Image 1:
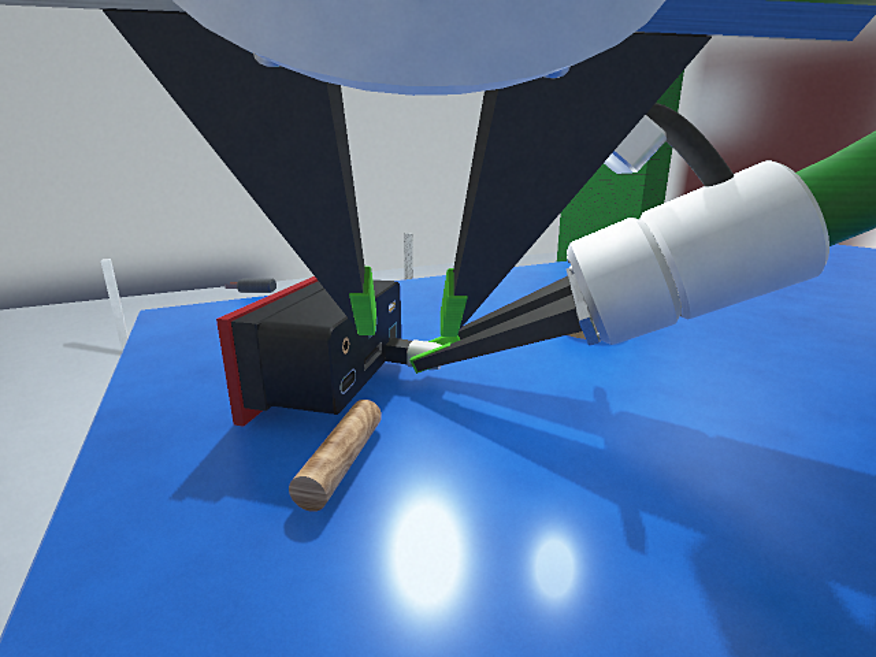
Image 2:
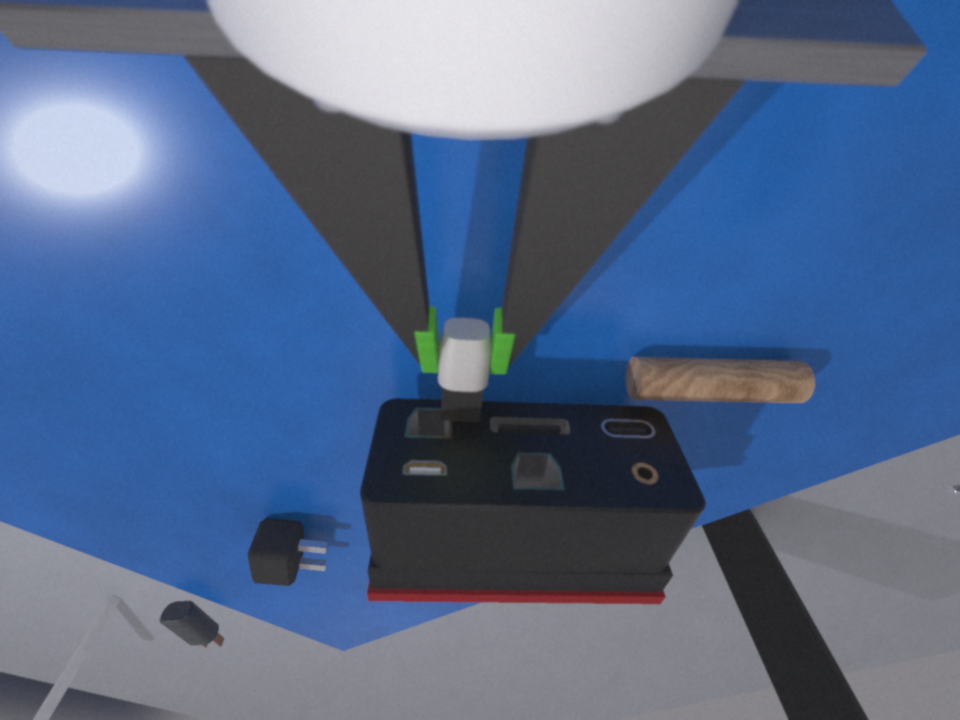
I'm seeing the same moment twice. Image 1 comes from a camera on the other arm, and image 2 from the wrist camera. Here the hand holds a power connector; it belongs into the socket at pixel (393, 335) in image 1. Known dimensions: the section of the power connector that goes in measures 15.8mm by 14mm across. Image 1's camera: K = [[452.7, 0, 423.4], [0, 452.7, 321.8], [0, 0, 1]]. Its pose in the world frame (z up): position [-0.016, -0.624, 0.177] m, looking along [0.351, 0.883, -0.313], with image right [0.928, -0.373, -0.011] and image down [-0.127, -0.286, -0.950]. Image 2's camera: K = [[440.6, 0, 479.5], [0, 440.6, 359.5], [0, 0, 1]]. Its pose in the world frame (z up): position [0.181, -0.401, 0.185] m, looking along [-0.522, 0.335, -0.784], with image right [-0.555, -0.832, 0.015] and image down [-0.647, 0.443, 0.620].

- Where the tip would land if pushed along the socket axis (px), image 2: (460, 411)
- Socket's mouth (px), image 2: (429, 422)
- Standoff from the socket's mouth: 0.6 mm
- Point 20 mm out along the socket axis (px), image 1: (418, 337)

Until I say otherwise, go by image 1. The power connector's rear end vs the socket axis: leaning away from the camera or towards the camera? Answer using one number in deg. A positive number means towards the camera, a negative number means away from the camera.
1
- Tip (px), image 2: (460, 410)
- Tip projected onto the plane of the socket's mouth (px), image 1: (388, 349)
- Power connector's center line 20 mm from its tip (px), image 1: (414, 353)
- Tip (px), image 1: (388, 350)

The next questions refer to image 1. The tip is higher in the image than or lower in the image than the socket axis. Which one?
Lower

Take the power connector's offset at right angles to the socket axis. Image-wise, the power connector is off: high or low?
Low

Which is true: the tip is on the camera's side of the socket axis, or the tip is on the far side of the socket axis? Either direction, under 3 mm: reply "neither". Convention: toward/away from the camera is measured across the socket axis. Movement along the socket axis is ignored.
Camera's side

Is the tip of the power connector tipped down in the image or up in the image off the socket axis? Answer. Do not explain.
Up

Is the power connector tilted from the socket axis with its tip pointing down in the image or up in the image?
Up
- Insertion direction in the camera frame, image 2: [-0.06, 0.78, 0.62]
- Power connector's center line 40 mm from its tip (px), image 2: (466, 329)
